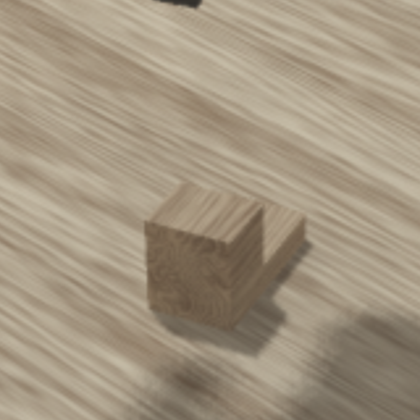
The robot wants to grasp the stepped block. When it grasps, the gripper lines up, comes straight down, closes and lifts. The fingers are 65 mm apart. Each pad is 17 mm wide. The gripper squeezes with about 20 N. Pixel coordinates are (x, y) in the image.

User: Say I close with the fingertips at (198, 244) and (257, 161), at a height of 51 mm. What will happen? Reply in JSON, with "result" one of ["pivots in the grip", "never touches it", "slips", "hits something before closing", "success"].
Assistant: {"result": "never touches it"}
